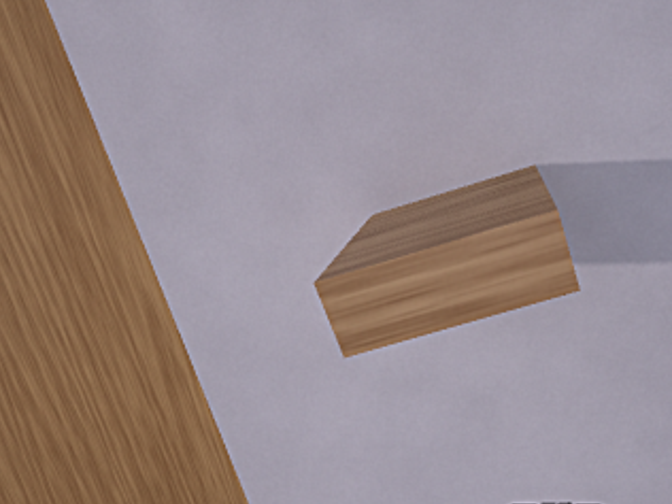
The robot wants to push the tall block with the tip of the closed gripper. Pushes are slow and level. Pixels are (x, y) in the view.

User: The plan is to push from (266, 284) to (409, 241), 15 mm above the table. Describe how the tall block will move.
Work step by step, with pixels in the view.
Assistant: In the view, it goes mostly right.
The center of mass is at (455, 245). Projected to the push's height, it's at (459, 226).
The push's line passes through the center of mass.
Pushing right, through the center of mass, slides it with almost no turn.
Answer: It slides along with almost no turn.
